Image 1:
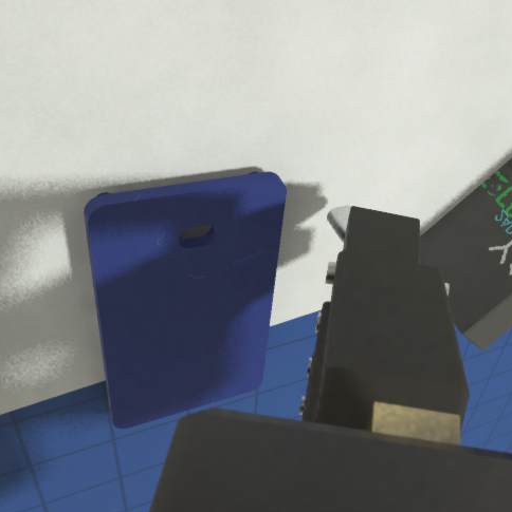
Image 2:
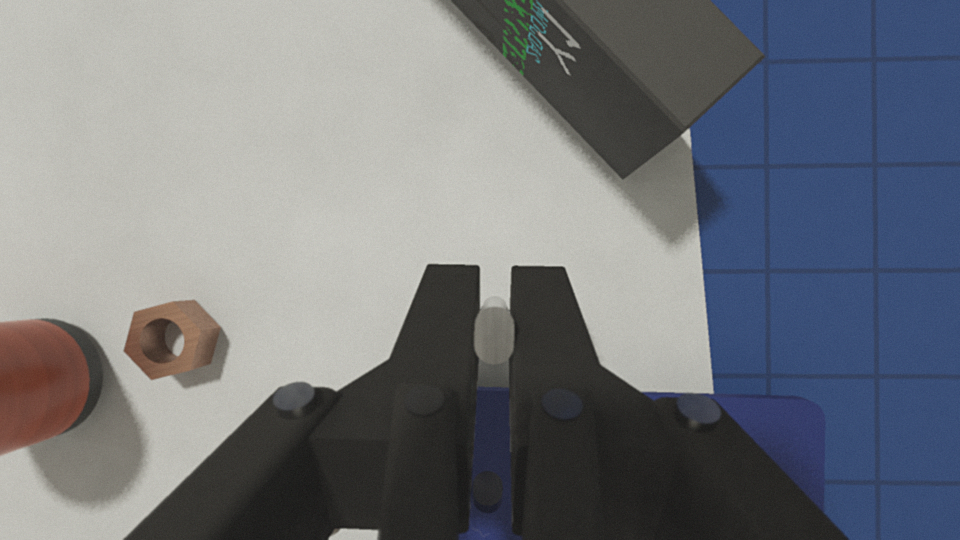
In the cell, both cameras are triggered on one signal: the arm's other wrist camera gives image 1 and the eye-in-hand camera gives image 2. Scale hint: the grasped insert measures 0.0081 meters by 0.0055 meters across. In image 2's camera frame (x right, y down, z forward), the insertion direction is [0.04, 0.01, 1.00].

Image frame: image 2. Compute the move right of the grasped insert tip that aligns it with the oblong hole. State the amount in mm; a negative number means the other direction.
-2

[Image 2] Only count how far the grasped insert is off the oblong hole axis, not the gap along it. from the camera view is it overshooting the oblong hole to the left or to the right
to the right

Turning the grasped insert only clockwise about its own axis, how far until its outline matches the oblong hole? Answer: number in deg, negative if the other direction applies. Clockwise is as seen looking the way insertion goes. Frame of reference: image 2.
0

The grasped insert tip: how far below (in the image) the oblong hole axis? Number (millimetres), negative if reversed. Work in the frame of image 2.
-39

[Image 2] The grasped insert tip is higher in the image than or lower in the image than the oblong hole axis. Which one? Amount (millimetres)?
higher, 39 mm

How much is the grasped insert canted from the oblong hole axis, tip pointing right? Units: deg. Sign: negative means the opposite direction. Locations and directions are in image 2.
0

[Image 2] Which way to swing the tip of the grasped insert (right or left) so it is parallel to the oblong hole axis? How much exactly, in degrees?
0 degrees

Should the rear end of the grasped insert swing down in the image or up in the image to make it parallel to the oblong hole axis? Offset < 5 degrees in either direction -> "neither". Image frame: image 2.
neither
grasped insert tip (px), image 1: (340, 214)
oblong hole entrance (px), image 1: (197, 237)
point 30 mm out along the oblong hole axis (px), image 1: (243, 324)
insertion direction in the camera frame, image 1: [-0.49, -0.70, 0.53]
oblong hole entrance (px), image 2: (487, 492)
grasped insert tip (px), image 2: (494, 314)
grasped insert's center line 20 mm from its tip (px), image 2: (494, 322)
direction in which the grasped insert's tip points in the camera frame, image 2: [0.04, 0.01, 1.00]
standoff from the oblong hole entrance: 0 mm
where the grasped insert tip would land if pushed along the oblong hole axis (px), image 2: (494, 314)
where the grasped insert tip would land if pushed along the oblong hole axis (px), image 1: (339, 213)

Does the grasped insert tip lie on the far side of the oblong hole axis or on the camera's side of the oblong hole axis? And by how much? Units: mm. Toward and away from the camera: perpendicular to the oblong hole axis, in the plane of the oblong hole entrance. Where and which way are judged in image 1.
far side, 19 mm

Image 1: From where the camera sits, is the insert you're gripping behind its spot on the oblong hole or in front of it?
Behind
